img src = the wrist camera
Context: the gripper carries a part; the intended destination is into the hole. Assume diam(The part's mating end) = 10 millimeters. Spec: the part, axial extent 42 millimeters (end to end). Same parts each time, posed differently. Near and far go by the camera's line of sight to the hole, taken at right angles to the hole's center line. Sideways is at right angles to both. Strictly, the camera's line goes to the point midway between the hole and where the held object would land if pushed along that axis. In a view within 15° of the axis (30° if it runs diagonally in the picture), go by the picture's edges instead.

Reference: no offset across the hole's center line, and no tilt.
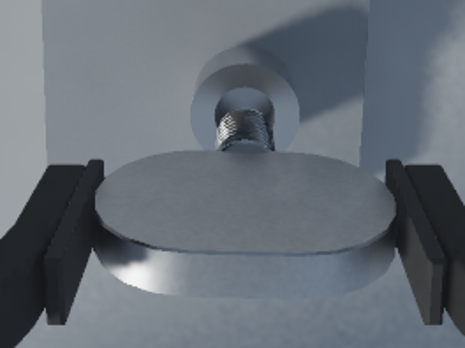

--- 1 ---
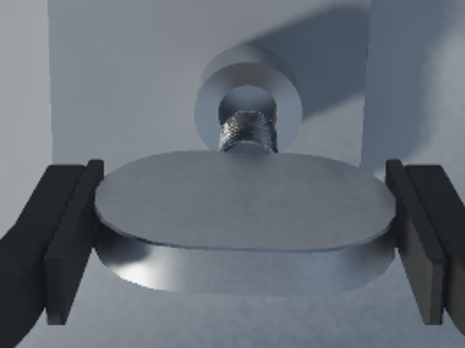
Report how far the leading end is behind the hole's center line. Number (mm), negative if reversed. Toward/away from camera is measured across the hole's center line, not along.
0

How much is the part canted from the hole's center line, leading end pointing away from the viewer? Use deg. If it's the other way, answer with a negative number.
+1
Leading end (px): (248, 136)

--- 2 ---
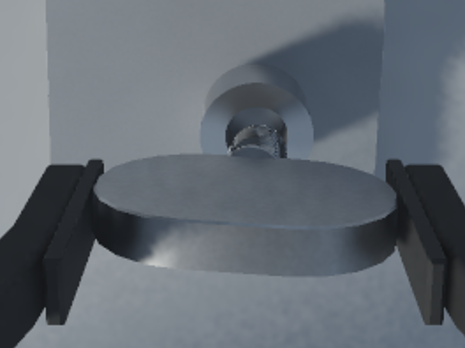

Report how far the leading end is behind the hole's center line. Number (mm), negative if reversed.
+1

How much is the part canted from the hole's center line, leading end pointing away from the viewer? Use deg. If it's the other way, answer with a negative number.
+9
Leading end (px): (258, 151)

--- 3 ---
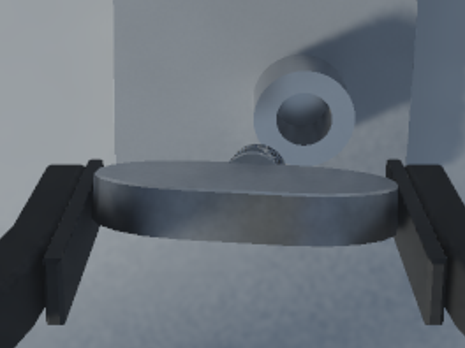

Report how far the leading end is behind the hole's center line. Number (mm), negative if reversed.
0

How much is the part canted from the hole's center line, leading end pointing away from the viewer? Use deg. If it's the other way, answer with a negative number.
+19
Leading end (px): (258, 172)

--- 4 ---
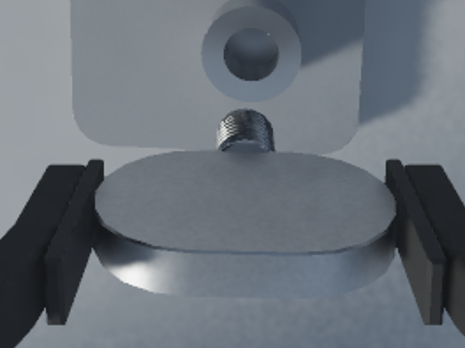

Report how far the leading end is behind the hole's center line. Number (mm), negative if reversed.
+7

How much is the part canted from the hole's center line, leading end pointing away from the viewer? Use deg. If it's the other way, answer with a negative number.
0
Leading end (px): (245, 134)

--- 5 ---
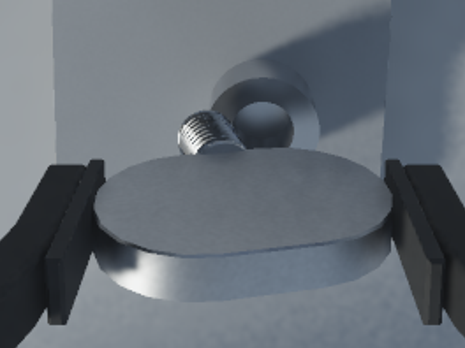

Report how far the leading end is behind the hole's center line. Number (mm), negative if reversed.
0
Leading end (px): (204, 135)

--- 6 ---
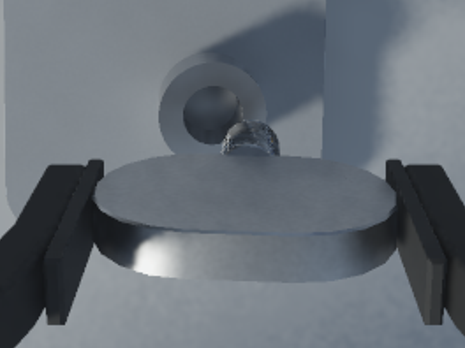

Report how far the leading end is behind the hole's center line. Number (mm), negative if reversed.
+5
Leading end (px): (251, 146)
